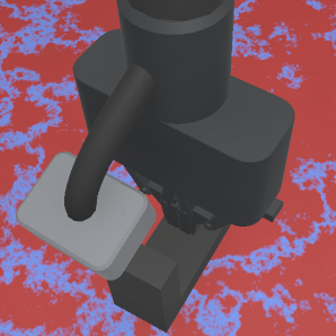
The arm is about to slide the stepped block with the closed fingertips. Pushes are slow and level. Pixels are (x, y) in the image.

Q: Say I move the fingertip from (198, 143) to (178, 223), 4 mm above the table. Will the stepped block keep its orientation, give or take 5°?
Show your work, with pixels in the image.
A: In the image, it goes mostly down.
The center of mass is at (162, 265). Projected to the push's height, it's at (164, 276).
The push's line passes through the center of mass.
Pushing down, through the center of mass, slides it with almost no turn.
Answer: Yes
